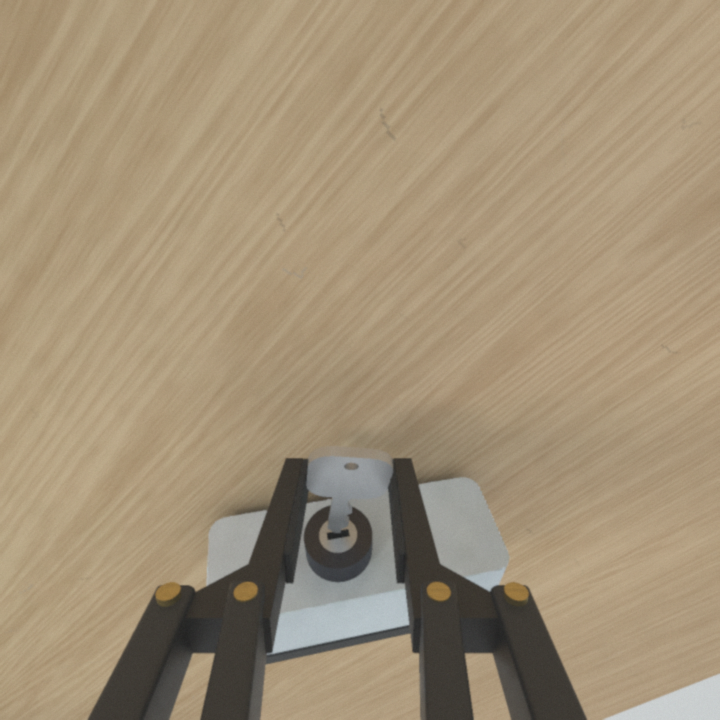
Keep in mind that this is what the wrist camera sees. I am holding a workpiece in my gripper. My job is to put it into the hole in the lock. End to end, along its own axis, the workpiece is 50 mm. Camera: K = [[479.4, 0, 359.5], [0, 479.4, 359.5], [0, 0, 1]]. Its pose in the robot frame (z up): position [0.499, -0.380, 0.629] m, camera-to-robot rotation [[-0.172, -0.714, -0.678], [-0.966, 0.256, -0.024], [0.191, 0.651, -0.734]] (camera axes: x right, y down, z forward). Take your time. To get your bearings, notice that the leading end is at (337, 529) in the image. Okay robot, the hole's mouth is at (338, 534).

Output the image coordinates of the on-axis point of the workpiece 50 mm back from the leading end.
(353, 453)

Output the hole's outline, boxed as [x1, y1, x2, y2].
[326, 528, 349, 540]

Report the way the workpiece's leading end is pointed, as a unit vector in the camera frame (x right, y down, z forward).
[-0.12, 0.67, 0.73]

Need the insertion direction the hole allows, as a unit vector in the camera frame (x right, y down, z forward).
[0.00, 0.75, 0.66]

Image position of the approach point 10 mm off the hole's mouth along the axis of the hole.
(337, 519)

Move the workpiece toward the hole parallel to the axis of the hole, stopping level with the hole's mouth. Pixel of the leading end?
(337, 532)

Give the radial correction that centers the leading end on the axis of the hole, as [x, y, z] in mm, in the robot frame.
[0.0, -0.1, 0.8]

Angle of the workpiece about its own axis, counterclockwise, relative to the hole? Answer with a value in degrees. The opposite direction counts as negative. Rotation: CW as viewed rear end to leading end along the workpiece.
-11

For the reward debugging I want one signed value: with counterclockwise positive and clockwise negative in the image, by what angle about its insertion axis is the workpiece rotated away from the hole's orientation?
-11°

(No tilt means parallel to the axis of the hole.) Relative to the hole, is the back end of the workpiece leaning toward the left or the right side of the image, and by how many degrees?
Toward the right side, 6 degrees

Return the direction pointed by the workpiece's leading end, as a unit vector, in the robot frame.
[-0.95, 0.27, -0.13]

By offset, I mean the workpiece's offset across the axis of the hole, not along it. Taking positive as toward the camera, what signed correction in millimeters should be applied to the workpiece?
+1 mm

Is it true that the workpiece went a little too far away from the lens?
Yes

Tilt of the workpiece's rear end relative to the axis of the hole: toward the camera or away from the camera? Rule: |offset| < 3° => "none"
Toward

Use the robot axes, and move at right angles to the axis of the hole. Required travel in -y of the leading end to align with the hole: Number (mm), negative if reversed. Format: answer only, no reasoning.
0
